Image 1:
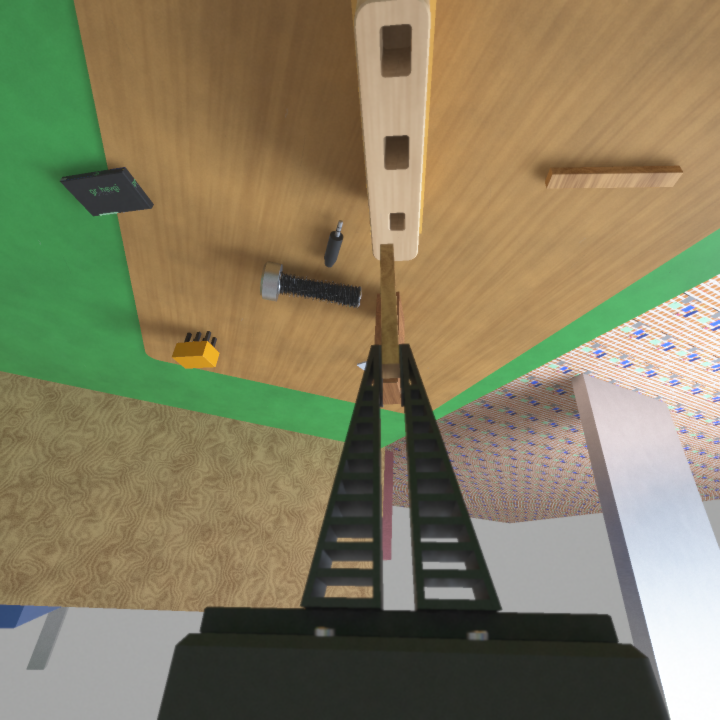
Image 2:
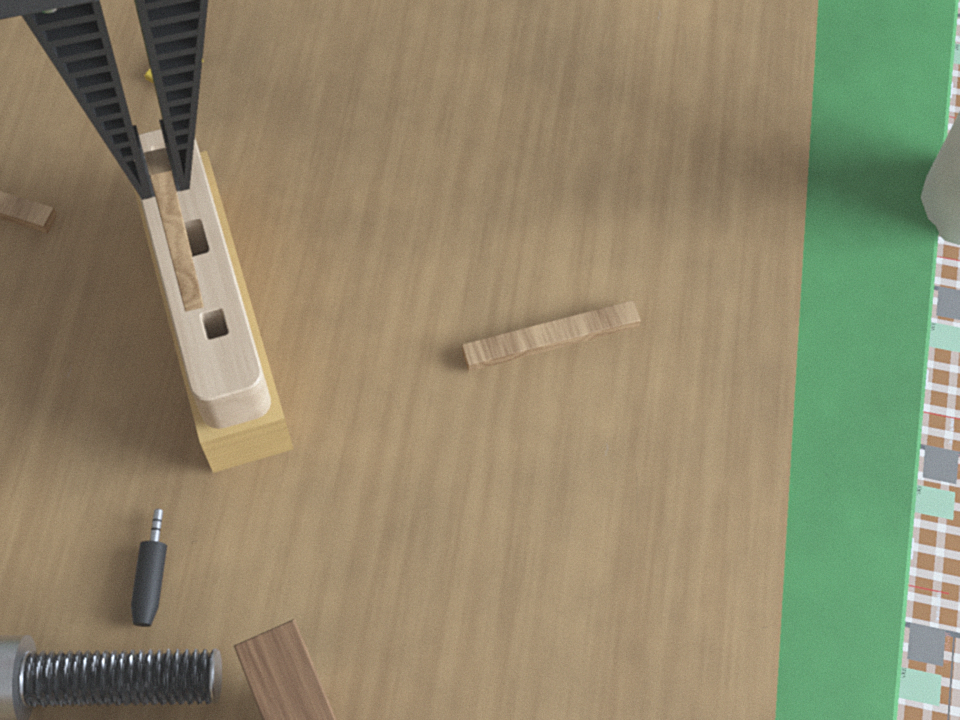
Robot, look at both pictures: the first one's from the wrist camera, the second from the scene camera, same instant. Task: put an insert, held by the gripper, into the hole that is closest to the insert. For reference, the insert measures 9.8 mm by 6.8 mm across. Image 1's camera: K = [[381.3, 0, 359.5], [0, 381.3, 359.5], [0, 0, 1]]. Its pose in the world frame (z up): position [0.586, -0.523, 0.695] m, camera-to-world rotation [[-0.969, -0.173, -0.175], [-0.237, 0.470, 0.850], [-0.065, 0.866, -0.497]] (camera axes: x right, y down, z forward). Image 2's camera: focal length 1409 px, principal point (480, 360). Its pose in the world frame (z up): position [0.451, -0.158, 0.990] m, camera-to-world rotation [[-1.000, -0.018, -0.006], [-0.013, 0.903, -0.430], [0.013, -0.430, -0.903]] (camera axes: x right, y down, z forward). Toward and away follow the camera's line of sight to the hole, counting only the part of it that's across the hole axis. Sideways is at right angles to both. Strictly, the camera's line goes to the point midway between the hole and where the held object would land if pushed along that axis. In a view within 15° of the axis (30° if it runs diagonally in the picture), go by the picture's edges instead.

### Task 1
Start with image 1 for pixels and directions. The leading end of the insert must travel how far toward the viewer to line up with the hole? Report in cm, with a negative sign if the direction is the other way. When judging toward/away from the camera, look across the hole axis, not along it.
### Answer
0.01
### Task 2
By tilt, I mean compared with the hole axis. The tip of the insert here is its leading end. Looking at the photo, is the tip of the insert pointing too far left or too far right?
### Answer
It's pointing too far left.
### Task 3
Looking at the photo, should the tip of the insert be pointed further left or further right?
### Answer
It should be pointed further right.
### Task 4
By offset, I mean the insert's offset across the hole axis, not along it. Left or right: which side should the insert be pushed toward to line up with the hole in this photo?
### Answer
right
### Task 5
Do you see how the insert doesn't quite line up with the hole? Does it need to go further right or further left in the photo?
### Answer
It needs to go further right.
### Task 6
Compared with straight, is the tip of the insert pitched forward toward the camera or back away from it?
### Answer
The tip is pitched back away from the camera.
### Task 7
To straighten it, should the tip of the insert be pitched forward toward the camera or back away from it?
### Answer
The tip should be pitched forward toward the camera.
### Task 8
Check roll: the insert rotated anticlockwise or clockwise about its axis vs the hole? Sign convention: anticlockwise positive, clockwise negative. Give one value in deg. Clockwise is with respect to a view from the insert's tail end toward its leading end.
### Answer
0
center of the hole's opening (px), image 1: (396, 222)
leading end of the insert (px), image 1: (386, 252)
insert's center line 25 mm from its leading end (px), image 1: (388, 286)
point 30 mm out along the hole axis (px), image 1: (395, 264)
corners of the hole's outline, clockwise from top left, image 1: (389, 213), (404, 213), (404, 230), (389, 230)
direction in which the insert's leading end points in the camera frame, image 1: [0.02, -0.80, 0.60]
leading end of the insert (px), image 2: (191, 298)
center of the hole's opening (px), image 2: (214, 323)
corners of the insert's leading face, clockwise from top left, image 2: (179, 290), (198, 285), (204, 307), (185, 312)
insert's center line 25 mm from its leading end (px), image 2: (180, 255)
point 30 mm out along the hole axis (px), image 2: (200, 284)
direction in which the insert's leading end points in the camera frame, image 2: [-0.03, 0.54, 0.84]
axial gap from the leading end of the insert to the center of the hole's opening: 2.19 cm
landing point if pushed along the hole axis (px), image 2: (201, 326)
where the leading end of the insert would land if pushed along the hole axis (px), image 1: (388, 222)
